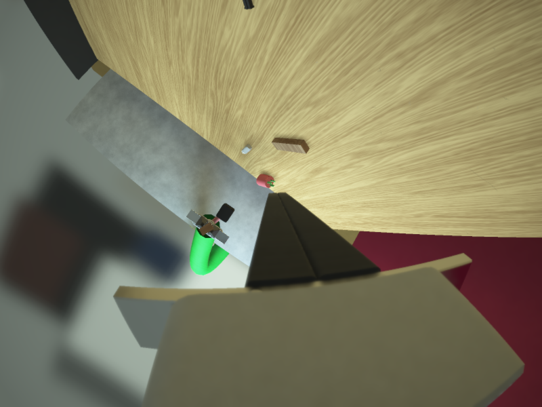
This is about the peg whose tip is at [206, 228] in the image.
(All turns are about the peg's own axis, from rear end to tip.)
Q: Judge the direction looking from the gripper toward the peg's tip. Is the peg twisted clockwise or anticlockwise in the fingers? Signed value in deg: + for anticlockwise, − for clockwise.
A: 23

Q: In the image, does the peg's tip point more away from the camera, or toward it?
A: toward

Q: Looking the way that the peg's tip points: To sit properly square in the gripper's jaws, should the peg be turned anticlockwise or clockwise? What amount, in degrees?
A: clockwise, 23°
